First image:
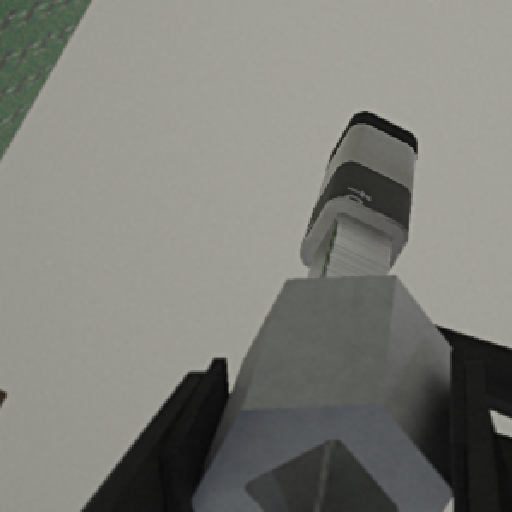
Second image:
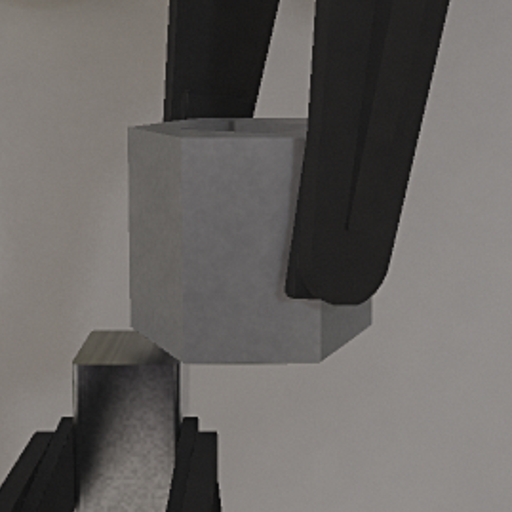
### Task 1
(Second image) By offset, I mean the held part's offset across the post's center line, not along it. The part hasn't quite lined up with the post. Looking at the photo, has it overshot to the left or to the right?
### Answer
It has overshot to the right.
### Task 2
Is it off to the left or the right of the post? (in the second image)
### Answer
right
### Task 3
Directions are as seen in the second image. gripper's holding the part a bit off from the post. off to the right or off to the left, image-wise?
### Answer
to the right
